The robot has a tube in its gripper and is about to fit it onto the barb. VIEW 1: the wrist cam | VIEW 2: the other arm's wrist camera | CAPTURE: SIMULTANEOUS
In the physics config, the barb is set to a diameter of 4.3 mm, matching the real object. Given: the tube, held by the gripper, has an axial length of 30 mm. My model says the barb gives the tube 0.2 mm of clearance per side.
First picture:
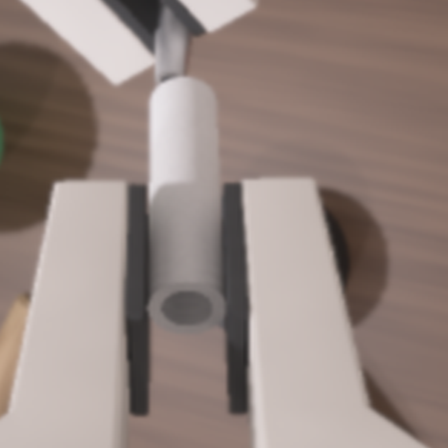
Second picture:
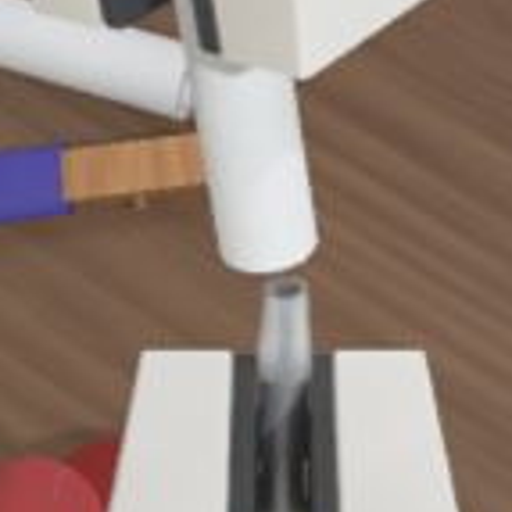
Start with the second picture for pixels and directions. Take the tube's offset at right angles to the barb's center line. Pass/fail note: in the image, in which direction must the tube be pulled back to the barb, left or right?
Right
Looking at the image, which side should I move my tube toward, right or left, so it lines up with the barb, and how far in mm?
Right, 1 mm
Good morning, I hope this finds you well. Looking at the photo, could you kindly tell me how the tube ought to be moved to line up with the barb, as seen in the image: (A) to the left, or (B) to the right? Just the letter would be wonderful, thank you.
B
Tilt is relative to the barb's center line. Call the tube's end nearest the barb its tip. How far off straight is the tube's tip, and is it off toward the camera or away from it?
5°, away from the camera
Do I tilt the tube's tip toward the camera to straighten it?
Yes.
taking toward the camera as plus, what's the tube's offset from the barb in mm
-1 mm
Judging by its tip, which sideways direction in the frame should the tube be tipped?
Left
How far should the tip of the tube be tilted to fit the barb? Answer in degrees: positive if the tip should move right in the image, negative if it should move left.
-9°
